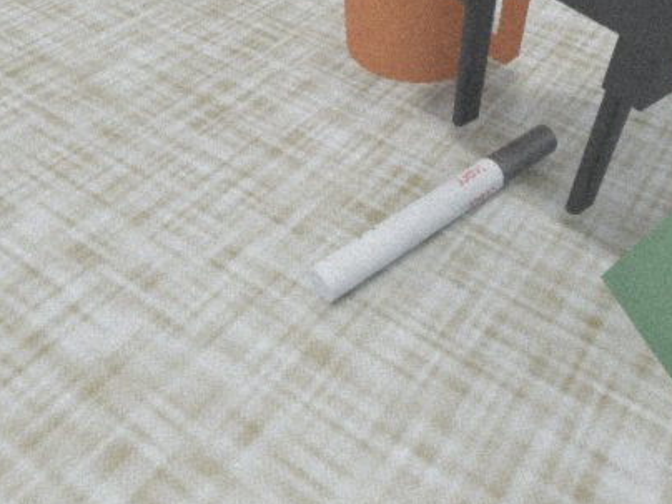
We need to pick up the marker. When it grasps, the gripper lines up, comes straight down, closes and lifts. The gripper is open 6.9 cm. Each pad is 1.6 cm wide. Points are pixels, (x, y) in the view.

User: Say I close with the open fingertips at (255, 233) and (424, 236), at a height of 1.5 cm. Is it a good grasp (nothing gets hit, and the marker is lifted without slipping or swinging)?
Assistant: No
